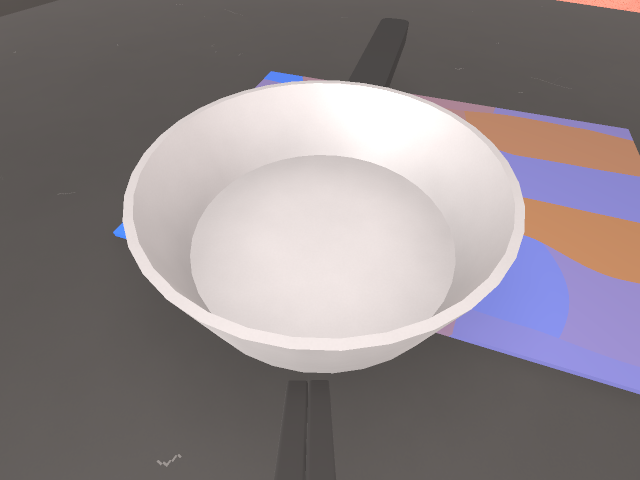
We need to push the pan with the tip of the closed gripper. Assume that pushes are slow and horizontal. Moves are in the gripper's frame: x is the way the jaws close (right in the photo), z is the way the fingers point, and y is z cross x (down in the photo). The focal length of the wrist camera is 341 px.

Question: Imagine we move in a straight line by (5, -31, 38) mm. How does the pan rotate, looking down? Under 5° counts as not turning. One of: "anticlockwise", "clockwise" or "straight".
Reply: straight

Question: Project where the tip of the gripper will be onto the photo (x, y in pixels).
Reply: (321, 266)

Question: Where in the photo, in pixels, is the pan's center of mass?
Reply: (327, 205)
